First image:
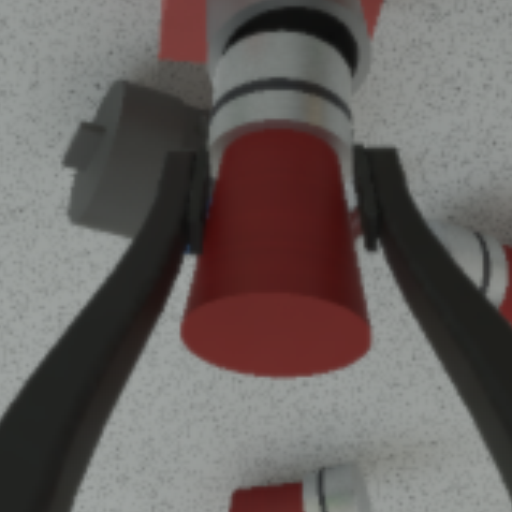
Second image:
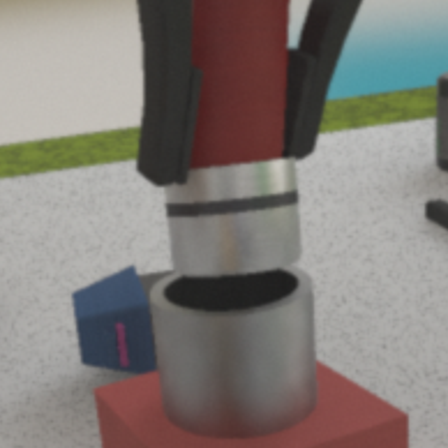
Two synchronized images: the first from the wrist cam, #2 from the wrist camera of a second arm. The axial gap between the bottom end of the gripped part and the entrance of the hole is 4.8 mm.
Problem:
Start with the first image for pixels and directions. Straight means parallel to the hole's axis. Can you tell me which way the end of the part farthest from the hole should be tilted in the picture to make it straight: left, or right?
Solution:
Right

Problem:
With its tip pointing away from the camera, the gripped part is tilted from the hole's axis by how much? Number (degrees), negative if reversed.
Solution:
-8.6
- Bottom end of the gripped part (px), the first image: x=282, y=74
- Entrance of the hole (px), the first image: x=290, y=61
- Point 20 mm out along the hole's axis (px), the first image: x=298, y=123
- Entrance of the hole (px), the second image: x=230, y=286
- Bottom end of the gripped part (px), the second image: x=237, y=265
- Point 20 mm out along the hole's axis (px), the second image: x=224, y=205
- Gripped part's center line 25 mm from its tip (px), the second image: x=227, y=159
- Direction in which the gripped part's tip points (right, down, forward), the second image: [0.11, 0.98, 0.19]
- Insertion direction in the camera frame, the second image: [0.12, 0.92, 0.37]
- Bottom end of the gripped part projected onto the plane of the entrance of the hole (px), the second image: x=238, y=284
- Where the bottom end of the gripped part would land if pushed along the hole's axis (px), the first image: x=281, y=60

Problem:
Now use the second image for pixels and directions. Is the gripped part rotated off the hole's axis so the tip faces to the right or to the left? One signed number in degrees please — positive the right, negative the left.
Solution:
0.8
